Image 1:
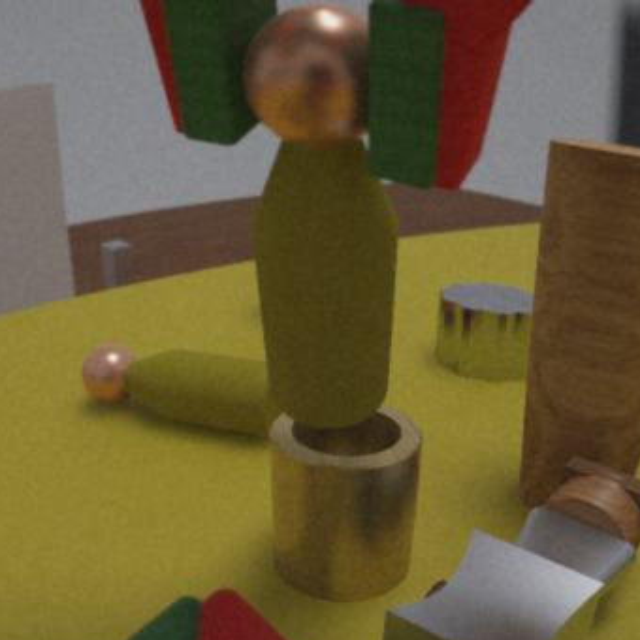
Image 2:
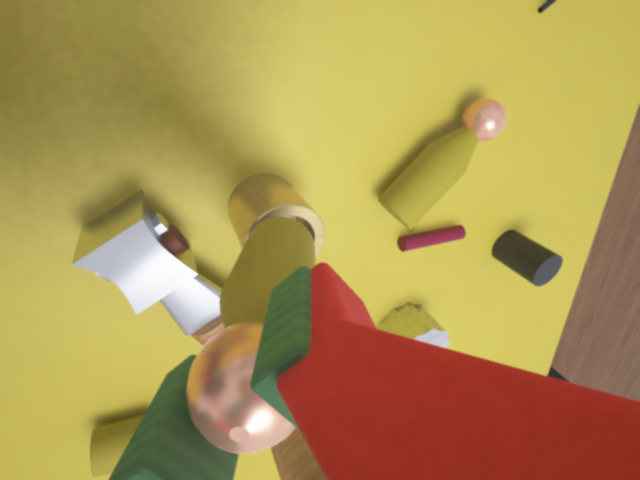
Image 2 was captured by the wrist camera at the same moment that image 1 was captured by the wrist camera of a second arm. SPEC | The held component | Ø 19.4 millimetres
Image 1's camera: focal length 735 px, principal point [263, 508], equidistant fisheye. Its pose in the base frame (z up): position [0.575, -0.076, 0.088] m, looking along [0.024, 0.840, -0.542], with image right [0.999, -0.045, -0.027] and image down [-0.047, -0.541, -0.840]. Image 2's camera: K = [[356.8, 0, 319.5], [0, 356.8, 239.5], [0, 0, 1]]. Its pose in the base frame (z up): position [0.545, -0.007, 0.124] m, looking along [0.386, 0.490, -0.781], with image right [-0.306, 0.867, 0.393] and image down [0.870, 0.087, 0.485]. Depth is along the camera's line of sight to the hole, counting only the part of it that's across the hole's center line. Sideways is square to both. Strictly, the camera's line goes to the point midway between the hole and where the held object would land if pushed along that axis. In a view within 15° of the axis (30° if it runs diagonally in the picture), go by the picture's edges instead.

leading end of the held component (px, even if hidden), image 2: [281, 248]
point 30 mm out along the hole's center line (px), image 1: [350, 267]
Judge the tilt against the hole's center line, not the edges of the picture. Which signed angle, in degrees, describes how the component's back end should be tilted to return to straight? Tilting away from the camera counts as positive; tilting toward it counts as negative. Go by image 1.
+25°
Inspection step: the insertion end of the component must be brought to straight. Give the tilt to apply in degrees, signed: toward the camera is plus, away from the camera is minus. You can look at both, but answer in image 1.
25°
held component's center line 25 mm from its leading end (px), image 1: [326, 264]
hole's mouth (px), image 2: [286, 243]
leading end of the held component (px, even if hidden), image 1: [328, 384]
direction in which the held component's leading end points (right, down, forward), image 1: [0.08, 0.53, 0.84]
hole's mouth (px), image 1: [346, 429]
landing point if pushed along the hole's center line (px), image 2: [269, 229]
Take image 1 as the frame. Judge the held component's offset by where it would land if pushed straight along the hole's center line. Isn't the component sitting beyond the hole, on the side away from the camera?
No
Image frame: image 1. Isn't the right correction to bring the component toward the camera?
No
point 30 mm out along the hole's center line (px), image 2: [323, 299]
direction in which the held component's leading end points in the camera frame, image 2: [-0.02, -0.34, 0.94]
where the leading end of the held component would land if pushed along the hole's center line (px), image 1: [327, 450]
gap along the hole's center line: 12 mm
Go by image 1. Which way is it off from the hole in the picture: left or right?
Left
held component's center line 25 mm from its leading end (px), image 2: [271, 290]
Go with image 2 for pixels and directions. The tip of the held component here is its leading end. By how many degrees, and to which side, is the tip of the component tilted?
14° to the right
